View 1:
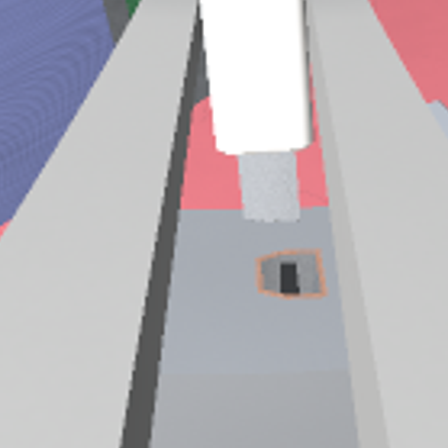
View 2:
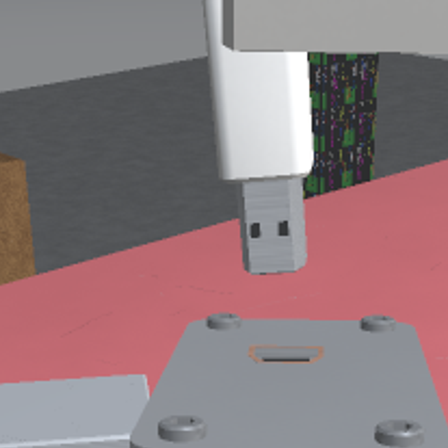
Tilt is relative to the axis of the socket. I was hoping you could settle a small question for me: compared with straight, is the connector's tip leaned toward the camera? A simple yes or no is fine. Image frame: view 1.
Yes
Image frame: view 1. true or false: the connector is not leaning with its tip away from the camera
true
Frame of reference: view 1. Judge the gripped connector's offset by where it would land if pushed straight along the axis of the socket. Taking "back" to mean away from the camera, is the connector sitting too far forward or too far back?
too far back
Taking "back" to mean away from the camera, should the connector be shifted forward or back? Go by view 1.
forward
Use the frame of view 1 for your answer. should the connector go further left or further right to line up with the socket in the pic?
further right
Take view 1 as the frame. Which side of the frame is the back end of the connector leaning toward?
Left
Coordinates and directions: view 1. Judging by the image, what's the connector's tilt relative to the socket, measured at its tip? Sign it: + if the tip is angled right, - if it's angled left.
5°
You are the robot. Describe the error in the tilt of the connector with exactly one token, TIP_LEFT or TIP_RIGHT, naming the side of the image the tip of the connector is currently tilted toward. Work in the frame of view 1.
TIP_RIGHT
